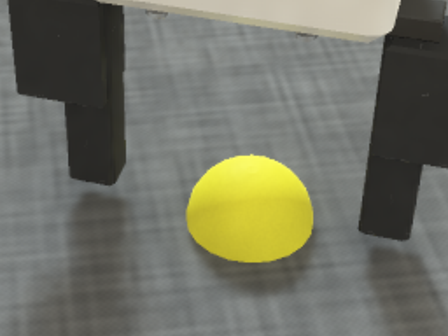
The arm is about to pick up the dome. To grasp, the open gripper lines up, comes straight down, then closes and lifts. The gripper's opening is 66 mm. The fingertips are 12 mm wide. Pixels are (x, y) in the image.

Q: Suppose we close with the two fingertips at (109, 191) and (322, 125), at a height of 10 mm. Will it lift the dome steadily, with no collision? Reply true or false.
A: false
